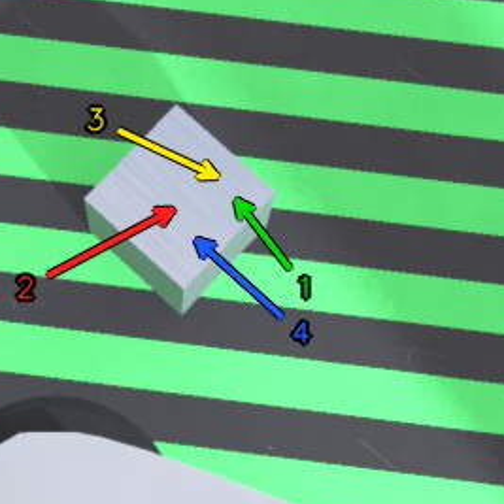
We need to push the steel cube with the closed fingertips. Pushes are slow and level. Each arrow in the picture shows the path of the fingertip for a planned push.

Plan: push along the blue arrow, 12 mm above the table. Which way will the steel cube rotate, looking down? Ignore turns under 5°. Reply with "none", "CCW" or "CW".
none
